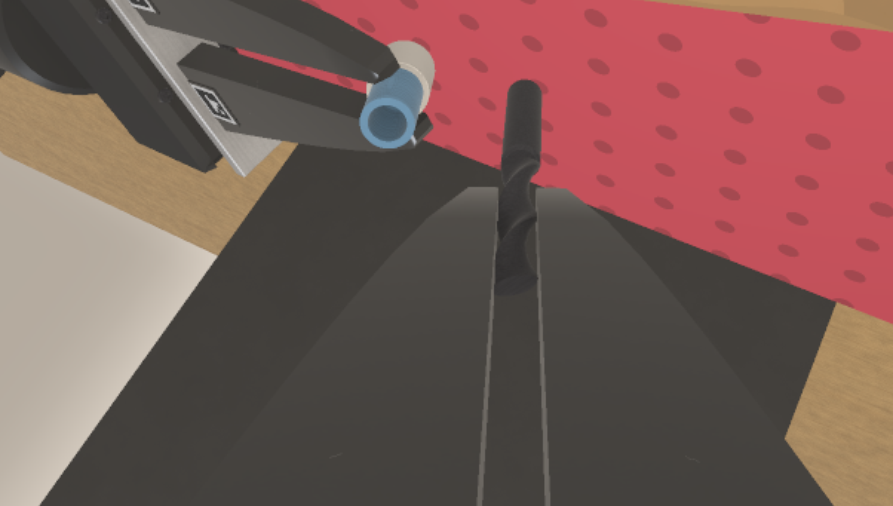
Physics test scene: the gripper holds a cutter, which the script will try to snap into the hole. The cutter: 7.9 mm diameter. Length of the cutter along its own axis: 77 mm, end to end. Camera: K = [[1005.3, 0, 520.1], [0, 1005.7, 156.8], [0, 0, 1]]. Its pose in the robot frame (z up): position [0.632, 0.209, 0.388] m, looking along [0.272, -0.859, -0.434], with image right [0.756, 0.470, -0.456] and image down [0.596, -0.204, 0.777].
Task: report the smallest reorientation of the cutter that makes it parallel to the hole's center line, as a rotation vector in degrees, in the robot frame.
[-2, 0, 0]
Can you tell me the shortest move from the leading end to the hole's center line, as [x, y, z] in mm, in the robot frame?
[-18.7, -20.2, 19.1]
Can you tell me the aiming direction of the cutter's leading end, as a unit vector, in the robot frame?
[-0.01, -0.66, -0.75]
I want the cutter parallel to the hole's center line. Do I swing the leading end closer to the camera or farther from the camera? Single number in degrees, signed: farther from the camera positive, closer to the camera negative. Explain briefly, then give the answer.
If it were straight, the cutter would be seen about 22° from end-on
It's seen about 24° from end-on
Its rear end leans 24 - 22 = 2° farther from the camera, so its leading end points closer to the camera
=> +2
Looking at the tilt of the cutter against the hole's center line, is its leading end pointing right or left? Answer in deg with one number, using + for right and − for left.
+1
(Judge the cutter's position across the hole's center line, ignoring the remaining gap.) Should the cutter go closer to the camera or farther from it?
Farther
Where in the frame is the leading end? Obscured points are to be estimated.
[524, 94]
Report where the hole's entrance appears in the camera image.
[387, 123]
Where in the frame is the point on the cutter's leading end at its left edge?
[511, 91]
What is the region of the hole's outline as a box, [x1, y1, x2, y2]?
[367, 105, 407, 141]
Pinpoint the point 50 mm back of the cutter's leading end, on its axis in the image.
[518, 202]
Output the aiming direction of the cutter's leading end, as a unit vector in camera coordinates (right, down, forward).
[0.03, -0.46, 0.89]
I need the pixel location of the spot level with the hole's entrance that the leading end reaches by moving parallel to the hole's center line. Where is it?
[524, 89]
